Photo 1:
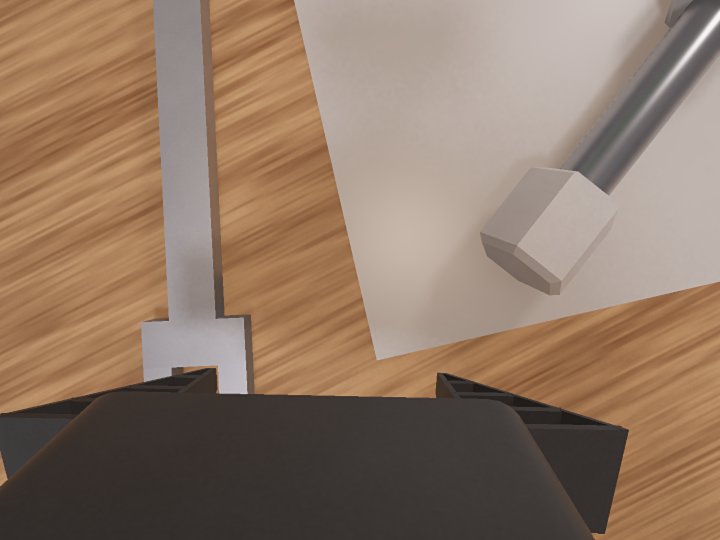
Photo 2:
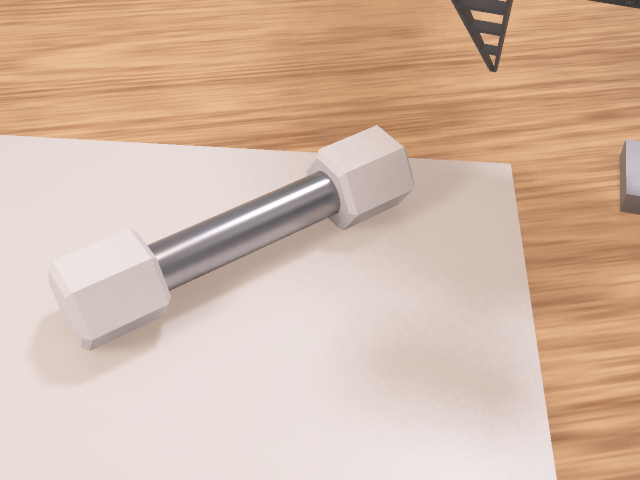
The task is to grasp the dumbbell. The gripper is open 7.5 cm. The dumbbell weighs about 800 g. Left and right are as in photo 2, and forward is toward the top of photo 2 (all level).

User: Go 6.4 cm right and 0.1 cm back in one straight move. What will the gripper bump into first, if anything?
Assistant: Nothing
